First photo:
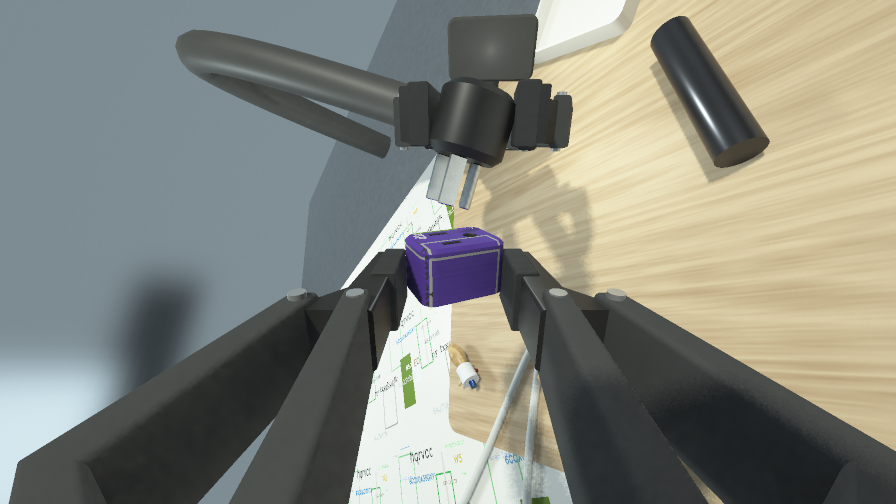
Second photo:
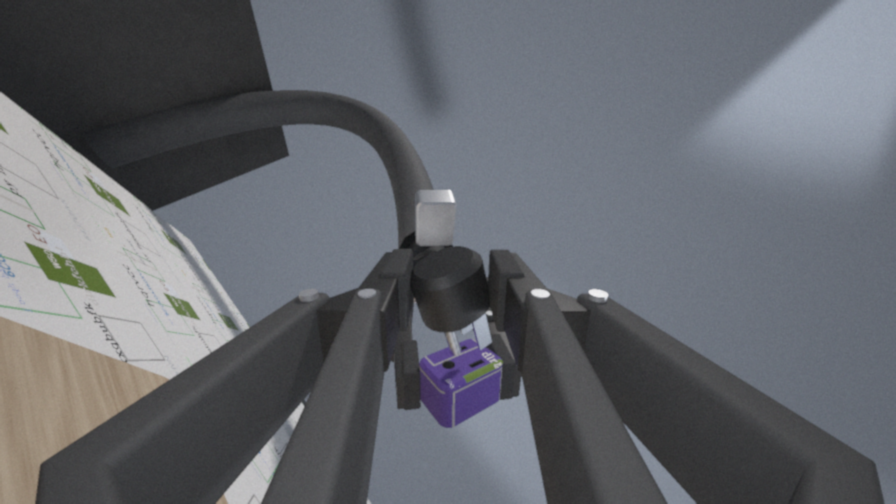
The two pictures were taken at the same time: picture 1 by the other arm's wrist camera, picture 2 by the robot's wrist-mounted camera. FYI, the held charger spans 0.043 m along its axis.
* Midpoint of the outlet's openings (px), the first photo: (456, 236)
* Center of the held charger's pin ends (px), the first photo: (450, 205)
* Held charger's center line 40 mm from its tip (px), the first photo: (480, 99)
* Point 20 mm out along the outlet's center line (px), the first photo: (457, 184)
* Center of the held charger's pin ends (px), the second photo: (467, 344)
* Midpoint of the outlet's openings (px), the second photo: (459, 360)
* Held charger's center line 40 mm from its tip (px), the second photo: (445, 267)
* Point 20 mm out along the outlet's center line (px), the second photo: (459, 321)
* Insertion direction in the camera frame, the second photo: [-0.01, 0.95, 0.31]
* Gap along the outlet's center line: 11.3 mm
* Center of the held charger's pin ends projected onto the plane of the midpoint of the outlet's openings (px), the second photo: (466, 366)
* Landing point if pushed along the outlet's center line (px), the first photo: (450, 233)
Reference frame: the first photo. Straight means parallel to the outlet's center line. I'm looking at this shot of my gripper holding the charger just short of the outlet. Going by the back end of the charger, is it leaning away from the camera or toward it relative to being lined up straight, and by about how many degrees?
Away from the camera, 8°
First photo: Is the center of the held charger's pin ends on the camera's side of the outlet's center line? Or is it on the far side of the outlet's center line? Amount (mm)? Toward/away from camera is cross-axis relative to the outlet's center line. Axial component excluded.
Far side, 4.8 mm
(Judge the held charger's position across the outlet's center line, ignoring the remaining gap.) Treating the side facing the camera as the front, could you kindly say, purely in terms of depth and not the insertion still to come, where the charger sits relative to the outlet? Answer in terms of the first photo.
Behind it
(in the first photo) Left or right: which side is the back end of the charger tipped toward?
Right
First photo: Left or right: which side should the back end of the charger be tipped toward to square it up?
Left
